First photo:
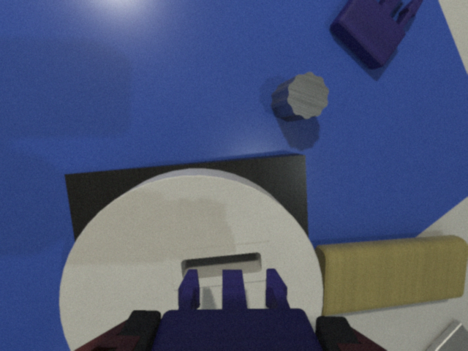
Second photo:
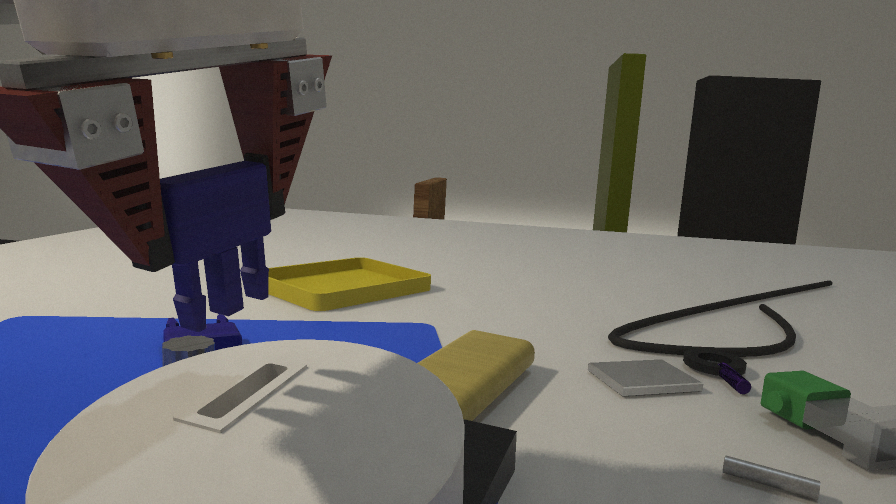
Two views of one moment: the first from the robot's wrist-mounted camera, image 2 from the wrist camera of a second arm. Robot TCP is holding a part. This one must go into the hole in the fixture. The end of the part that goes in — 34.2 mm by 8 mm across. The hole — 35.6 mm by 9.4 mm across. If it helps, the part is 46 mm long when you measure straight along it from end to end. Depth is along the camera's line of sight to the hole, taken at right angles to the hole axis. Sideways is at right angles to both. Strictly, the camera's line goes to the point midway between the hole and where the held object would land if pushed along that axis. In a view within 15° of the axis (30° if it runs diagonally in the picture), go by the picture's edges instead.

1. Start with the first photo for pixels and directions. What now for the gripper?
Roll the part 5° anticlockwise, as seen from its tail end. Move the part 3 mm to the left and 7 mm away from the viewer. Then push it straight in.
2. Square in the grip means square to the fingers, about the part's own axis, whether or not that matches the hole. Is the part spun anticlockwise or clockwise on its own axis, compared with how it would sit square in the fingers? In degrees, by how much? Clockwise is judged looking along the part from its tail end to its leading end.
0°
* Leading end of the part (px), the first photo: [231, 279]
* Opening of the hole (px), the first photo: [221, 266]
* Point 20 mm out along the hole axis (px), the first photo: [223, 291]
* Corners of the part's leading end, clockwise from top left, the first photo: [187, 269], [276, 268], [275, 289], [187, 290]
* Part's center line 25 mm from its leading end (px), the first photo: [235, 333]
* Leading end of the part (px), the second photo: [227, 310]
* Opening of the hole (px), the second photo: [245, 388]
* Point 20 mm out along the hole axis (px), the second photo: [240, 332]
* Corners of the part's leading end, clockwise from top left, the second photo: [179, 326], [251, 292], [269, 296], [198, 332]
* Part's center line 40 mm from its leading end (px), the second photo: [213, 191]
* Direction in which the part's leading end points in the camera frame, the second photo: [-0.02, 0.94, 0.33]
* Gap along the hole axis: 25 mm
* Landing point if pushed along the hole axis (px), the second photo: [234, 379]
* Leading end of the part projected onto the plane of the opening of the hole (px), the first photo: [228, 249]
